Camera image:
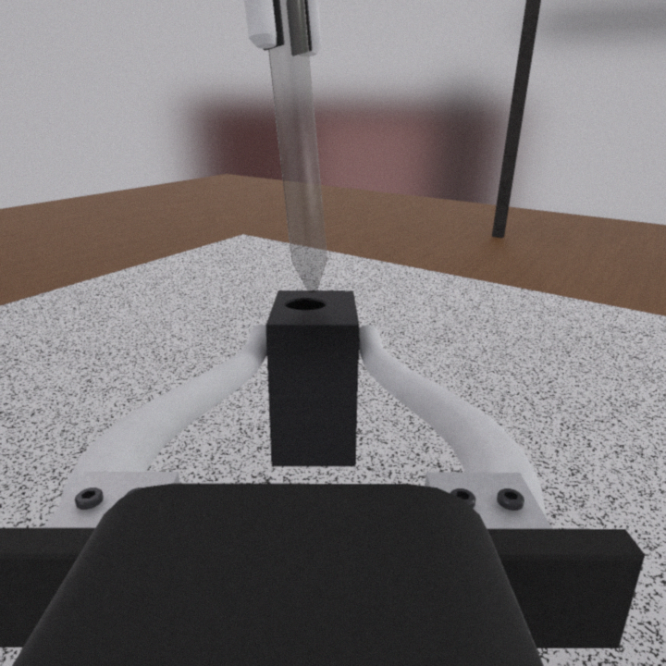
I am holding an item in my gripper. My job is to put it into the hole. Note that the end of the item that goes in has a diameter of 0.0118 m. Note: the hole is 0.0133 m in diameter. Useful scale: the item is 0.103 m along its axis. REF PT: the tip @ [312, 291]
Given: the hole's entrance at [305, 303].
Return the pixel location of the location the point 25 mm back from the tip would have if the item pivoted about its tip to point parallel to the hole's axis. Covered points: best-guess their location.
[312, 215]

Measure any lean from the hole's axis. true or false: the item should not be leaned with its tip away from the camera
false

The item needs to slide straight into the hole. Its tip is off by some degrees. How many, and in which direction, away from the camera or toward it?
2 degrees, toward the camera.

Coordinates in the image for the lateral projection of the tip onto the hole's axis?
[305, 292]

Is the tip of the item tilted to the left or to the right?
The tip is tilted to the right.

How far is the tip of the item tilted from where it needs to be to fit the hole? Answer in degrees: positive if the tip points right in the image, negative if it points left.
+5°

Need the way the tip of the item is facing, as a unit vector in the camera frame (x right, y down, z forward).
[0.09, 0.95, 0.30]

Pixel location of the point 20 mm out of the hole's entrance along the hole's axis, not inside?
[304, 244]

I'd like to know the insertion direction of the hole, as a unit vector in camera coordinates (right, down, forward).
[0.00, 0.94, 0.33]

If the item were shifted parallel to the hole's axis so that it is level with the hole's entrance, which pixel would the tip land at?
[312, 302]

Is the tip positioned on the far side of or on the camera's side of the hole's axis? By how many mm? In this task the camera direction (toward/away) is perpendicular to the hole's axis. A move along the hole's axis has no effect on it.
1.3 mm to the far side

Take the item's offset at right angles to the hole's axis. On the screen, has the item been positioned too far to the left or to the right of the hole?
It has been positioned too far to the right.

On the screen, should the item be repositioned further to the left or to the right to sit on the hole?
It should be repositioned further to the left.

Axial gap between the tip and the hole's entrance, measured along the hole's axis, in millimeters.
3.9 mm

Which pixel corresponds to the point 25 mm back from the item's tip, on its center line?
[305, 215]

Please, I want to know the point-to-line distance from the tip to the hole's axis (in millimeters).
2.7
